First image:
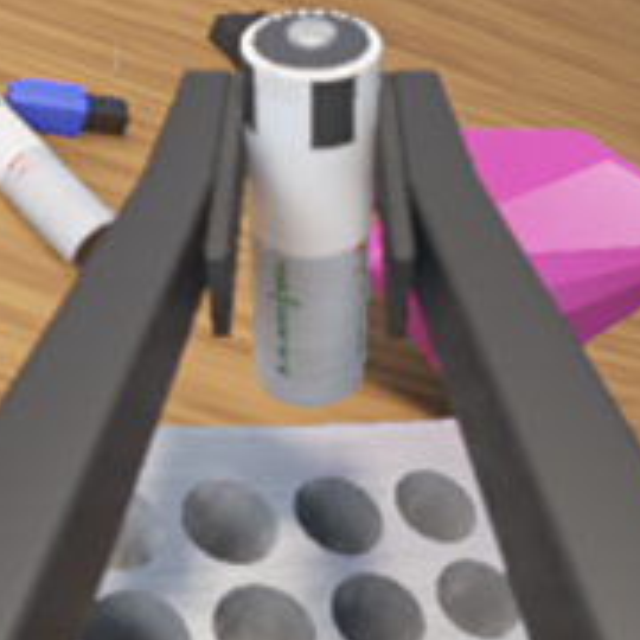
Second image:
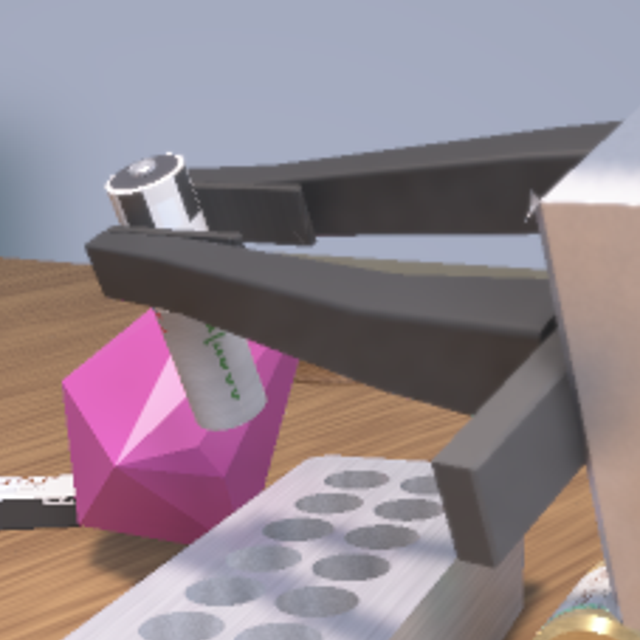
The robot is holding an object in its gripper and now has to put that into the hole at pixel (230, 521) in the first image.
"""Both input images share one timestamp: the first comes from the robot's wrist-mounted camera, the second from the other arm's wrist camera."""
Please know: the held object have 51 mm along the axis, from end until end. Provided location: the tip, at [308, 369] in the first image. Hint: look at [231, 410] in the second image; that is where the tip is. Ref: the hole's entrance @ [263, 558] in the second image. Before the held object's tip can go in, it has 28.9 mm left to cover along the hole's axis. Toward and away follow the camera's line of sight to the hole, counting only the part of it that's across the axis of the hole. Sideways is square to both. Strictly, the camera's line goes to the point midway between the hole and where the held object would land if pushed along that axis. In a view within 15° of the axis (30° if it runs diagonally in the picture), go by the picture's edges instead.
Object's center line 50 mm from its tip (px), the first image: [311, 39]
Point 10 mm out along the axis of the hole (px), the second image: [261, 510]
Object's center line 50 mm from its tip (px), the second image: [143, 171]
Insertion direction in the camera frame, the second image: [0.06, 0.94, 0.33]
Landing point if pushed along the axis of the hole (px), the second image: [239, 551]
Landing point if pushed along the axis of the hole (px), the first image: [235, 486]

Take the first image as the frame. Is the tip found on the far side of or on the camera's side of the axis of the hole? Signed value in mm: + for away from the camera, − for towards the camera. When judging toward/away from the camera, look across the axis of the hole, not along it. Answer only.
6.4

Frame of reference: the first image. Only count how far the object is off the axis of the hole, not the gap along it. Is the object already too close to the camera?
No

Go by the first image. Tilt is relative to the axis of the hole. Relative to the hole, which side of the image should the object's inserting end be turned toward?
Left

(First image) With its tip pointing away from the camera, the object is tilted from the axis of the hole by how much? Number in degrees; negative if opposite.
9

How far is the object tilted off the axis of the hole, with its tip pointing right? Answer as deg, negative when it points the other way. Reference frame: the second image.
15

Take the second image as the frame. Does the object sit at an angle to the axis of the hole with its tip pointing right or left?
Right
